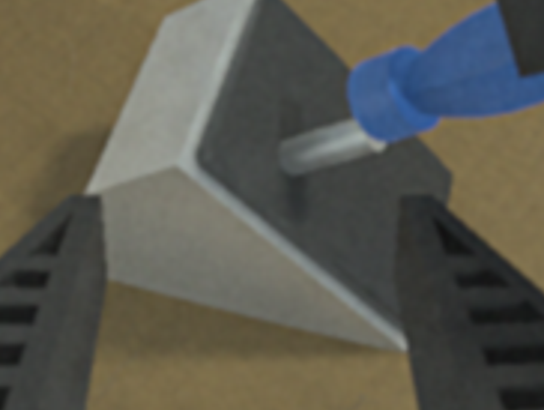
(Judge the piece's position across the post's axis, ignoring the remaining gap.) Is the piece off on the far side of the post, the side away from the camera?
No
